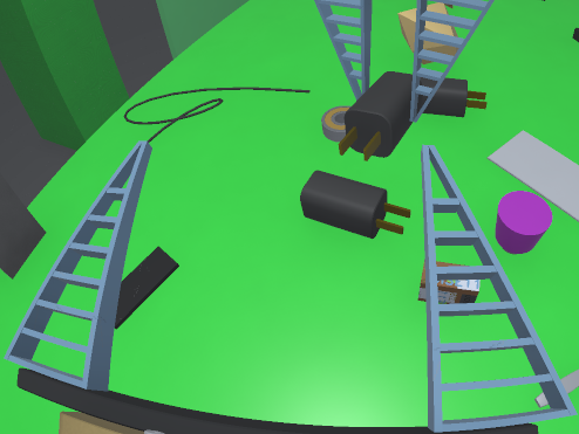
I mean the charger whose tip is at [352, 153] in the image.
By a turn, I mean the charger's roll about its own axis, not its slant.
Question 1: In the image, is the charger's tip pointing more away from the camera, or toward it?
toward
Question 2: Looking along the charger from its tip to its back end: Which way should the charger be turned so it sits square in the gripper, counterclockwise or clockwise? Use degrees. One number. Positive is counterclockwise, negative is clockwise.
-4.9
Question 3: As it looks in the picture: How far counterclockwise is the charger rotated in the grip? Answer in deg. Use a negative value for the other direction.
4.9
